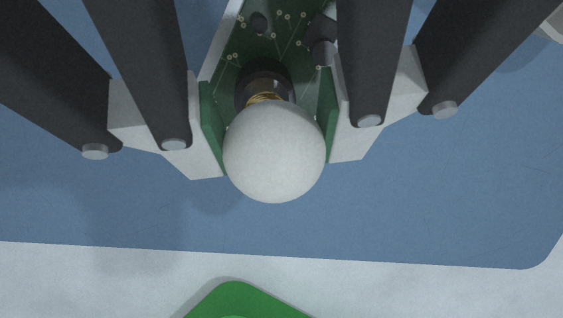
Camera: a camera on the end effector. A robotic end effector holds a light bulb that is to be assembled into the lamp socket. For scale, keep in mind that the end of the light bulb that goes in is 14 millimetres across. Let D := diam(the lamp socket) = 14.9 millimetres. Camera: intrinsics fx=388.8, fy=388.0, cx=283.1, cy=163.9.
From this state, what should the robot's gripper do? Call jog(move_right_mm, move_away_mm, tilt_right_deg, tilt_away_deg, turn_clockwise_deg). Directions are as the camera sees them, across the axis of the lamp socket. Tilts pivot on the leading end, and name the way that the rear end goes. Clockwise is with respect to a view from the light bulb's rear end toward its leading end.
jog(0.0, -2.9, -3, 5, 0)

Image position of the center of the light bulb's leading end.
(265, 112)

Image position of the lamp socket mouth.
(265, 101)

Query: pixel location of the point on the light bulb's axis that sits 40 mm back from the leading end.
(278, 171)

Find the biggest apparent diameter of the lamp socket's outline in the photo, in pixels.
48 px

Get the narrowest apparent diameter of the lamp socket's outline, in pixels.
45 px

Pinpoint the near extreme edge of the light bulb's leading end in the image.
(264, 91)

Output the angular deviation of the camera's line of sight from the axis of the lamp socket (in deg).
22°

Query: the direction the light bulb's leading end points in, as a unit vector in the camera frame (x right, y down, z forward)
[-0.11, -0.44, 0.89]

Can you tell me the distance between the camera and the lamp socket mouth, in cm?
12.1 cm

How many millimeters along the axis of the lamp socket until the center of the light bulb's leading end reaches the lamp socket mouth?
2 mm

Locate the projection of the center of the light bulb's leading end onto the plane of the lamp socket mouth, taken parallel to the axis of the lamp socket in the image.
(265, 110)

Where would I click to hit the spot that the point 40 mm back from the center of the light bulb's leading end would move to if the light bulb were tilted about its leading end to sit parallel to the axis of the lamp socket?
(270, 185)
